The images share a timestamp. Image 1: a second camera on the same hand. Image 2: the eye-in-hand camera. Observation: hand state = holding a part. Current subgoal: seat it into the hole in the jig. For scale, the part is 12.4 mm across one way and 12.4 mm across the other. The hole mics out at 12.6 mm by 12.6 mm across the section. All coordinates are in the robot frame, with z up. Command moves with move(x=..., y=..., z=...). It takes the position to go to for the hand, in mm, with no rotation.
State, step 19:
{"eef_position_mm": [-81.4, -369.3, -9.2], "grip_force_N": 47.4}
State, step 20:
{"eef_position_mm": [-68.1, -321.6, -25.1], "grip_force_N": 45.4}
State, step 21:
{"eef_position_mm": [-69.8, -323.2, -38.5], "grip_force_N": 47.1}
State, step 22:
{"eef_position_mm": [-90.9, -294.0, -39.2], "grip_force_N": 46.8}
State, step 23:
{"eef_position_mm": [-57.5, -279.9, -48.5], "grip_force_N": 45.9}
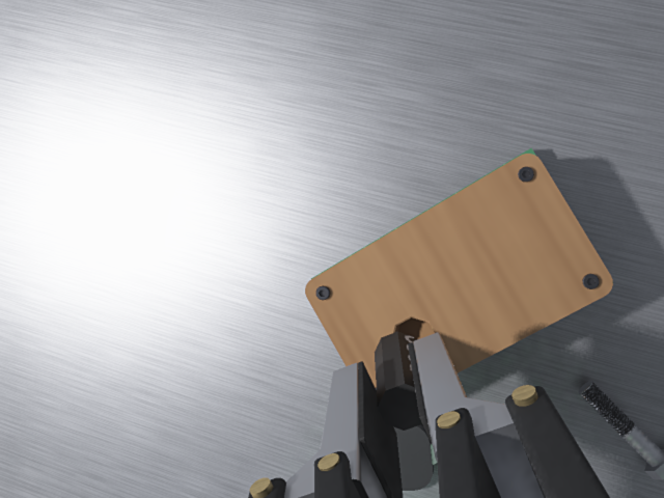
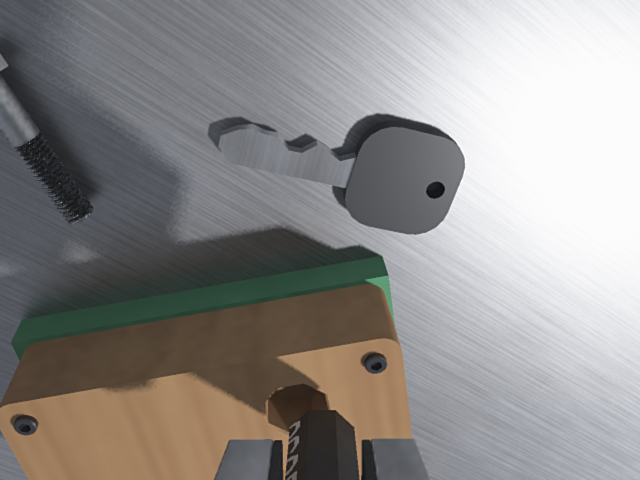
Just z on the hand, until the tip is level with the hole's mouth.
move(x=-57.5, y=-279.9, z=-57.2)
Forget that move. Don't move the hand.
move(x=-57.5, y=-279.9, z=-48.5)
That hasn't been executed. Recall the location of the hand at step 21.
[-69.8, -323.2, -38.5]
